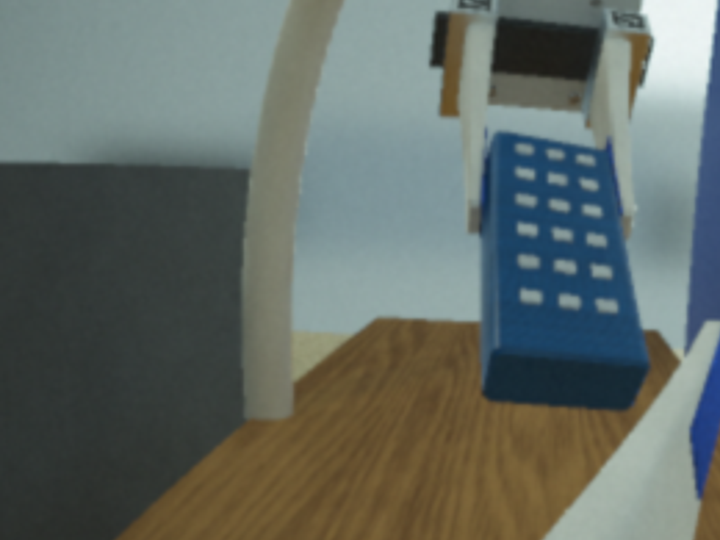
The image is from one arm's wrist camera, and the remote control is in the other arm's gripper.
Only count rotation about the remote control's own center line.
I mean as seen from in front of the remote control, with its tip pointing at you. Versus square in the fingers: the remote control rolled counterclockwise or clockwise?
clockwise
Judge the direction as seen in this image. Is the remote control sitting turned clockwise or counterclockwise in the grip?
clockwise
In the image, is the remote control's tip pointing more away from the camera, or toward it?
toward
